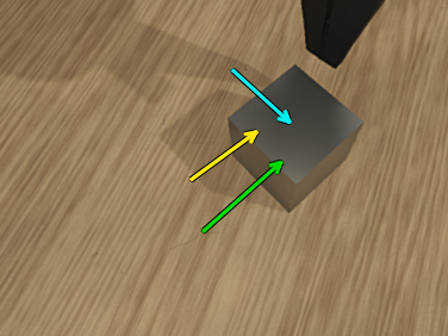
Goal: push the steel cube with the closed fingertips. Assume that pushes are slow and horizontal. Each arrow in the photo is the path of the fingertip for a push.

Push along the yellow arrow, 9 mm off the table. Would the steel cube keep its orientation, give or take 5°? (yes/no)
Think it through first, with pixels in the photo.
The push goes from (191, 179) to (255, 132).
In the photo, it goes mostly right.
The center of mass is at (292, 140). Projected to the push's height, it's at (290, 149).
The push's line passes above the center of mass.
Pushing right, above the center of mass, turns it clockwise.
Answer: no
